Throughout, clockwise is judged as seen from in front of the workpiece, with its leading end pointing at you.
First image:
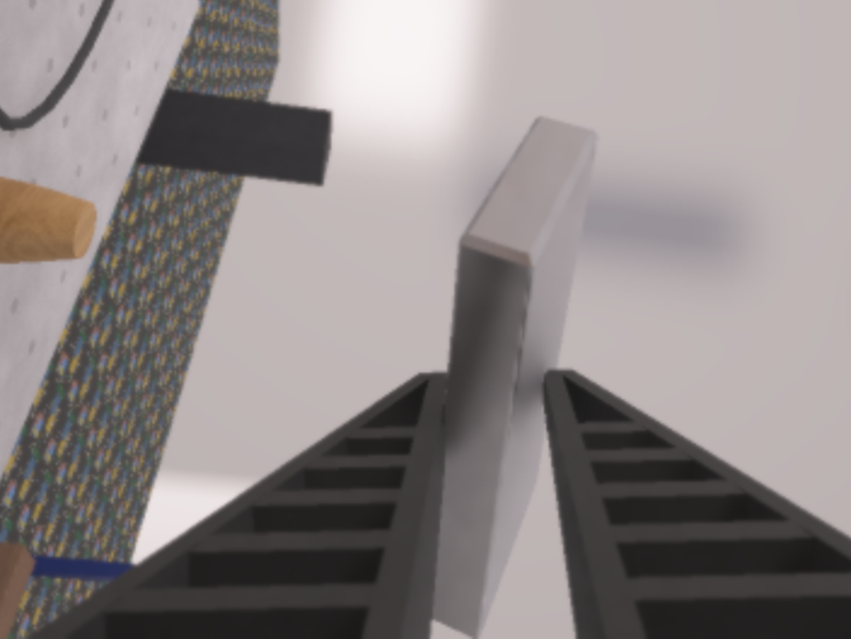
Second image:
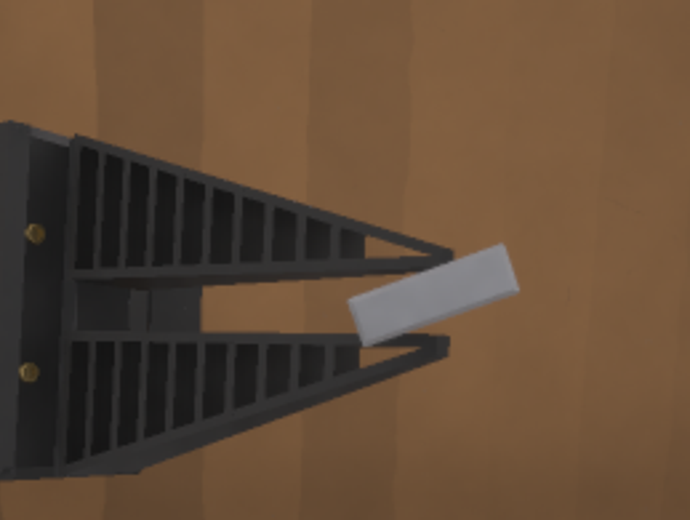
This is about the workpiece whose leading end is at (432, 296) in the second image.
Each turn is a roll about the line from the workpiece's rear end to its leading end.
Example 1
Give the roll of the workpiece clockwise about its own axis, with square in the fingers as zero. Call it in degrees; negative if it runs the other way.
-22
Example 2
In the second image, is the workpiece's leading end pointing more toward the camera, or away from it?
toward
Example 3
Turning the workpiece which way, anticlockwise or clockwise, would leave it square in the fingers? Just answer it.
clockwise
